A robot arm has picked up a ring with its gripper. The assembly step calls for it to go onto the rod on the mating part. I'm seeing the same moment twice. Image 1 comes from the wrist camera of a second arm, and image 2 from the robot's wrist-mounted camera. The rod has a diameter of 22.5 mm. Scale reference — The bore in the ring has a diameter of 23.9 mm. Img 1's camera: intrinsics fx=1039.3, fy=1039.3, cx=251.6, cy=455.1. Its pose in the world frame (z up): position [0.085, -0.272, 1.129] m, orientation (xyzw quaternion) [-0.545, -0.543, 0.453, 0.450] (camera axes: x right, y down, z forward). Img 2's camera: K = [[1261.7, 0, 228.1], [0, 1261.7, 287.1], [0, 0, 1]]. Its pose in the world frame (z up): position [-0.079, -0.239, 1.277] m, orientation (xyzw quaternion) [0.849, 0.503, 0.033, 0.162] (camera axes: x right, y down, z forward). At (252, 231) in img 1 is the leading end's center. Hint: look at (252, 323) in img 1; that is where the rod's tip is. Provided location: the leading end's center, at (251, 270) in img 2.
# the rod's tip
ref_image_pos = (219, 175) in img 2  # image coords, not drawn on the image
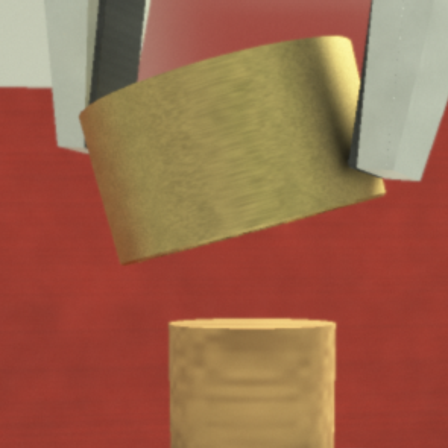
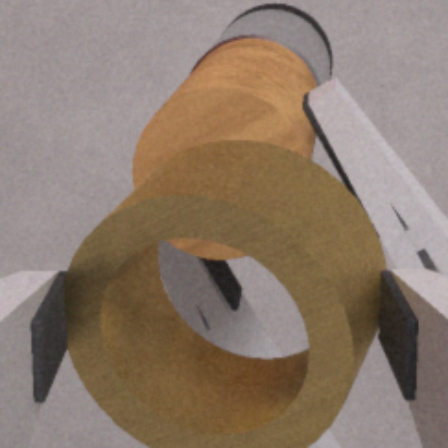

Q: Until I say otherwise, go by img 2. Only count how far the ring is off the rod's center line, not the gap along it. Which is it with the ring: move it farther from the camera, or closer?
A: Move it closer to the camera, 6.6 mm.

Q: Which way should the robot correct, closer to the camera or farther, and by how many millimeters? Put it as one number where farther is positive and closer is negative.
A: -6.6 mm

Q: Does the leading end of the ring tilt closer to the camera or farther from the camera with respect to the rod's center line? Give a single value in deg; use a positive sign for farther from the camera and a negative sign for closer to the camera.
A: -12

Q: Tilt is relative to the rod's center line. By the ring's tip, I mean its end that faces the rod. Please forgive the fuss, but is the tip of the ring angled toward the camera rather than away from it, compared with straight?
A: Yes

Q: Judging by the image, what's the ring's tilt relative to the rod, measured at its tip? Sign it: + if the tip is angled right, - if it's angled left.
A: 9°

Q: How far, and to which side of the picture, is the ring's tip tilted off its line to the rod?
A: 9° to the right

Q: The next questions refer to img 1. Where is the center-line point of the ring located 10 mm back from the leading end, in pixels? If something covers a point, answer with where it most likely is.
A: (231, 149)

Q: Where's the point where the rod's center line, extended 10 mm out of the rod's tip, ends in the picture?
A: (252, 247)

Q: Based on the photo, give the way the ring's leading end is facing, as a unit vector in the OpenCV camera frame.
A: [0.26, 0.95, 0.20]

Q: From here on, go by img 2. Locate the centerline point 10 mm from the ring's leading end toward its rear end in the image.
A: (225, 307)

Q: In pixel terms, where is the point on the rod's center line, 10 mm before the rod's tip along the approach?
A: (210, 194)

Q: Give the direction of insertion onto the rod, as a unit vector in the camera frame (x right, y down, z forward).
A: [0.10, -0.31, 0.95]

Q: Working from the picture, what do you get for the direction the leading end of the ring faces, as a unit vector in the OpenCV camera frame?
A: [0.31, -0.43, 0.85]

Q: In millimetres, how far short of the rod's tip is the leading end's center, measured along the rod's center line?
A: 11.9 mm

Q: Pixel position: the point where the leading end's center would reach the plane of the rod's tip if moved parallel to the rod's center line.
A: (258, 244)

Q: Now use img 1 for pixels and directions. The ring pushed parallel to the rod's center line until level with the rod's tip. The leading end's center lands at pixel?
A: (252, 328)

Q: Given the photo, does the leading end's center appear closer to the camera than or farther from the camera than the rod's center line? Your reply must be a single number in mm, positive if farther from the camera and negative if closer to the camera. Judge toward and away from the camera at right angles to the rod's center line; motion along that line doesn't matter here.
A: -10.3

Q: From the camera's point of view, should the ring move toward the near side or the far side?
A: Toward the far side.
